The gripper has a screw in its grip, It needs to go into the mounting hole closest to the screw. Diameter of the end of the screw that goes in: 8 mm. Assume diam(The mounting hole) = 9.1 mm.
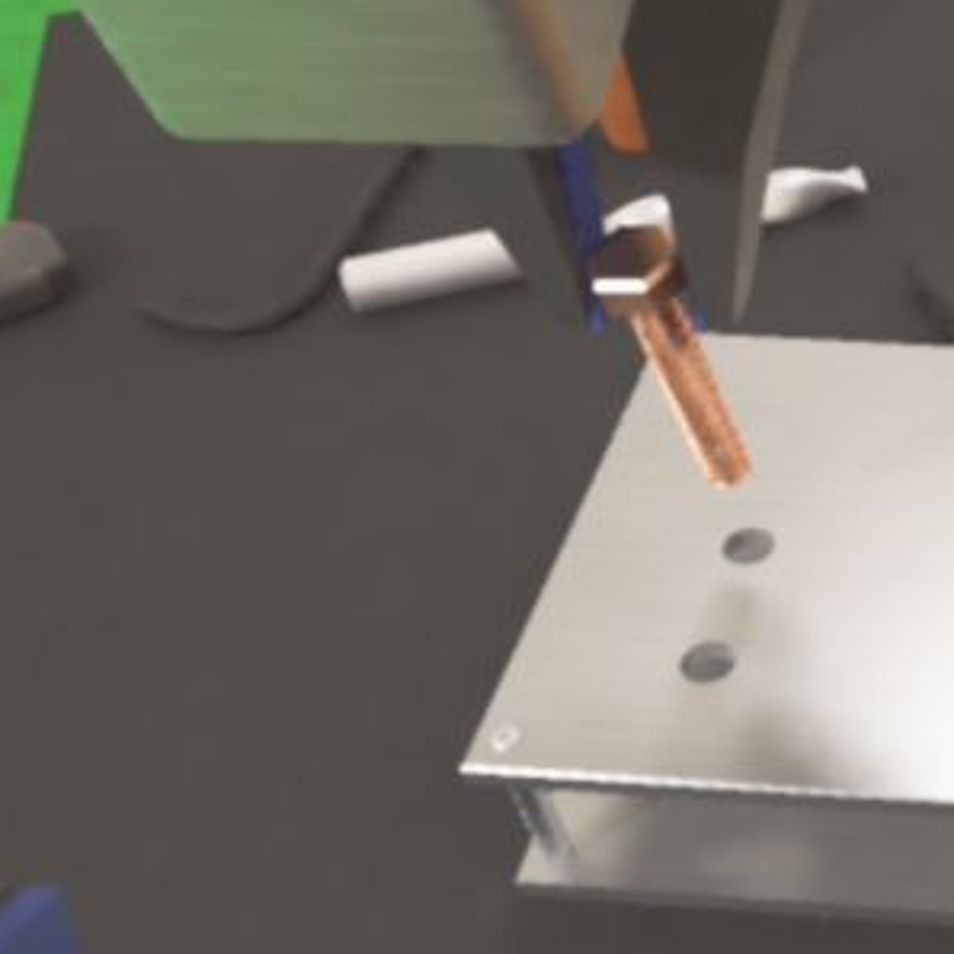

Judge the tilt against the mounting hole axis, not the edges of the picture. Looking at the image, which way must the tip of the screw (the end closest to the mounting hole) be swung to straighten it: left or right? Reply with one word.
left
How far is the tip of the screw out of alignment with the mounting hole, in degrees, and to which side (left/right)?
7 degrees, right
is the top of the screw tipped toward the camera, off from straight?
yes
